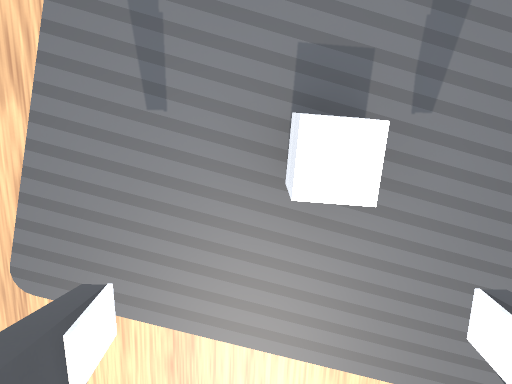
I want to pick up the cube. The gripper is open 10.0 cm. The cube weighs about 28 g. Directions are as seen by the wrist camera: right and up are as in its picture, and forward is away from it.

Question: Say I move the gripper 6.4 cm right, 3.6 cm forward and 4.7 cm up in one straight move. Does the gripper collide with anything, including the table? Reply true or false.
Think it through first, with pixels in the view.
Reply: Path of the gripper's tip: (292, 311) to (449, 157)
Height above the table: 6.9 cm to 2.3 cm
After 7.3 cm, a finger hits the cube at (292, 195).
Answer: true
